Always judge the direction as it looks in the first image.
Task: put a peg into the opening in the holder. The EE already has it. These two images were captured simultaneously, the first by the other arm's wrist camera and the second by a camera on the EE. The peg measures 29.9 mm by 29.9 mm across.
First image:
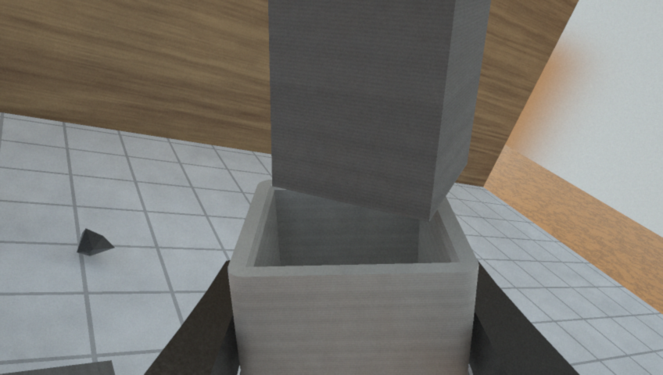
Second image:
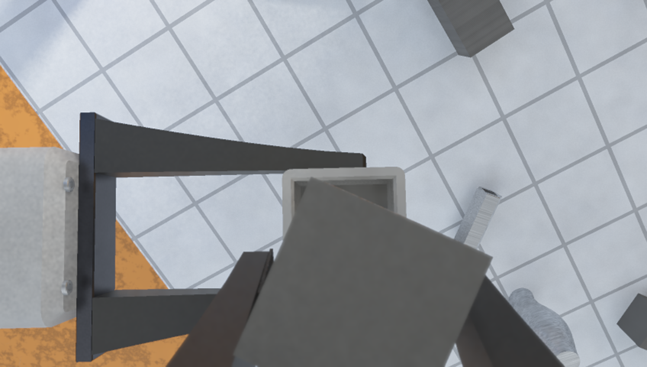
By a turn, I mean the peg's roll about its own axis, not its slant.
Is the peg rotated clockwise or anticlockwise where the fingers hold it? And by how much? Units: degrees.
Clockwise, 25°
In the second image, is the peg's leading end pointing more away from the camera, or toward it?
Away
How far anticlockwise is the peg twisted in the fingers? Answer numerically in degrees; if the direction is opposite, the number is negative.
-25
